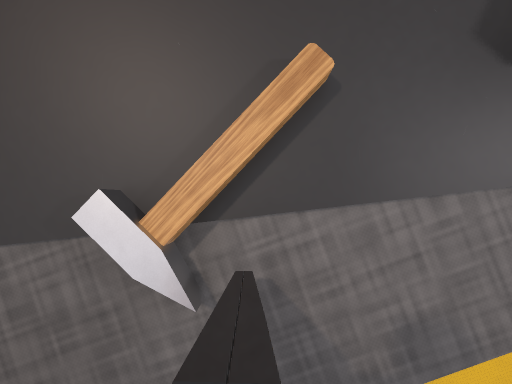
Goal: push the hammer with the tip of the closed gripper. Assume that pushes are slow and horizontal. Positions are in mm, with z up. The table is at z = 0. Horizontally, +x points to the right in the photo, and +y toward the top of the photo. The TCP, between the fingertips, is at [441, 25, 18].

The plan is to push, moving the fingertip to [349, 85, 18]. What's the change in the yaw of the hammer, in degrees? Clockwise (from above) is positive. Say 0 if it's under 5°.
0
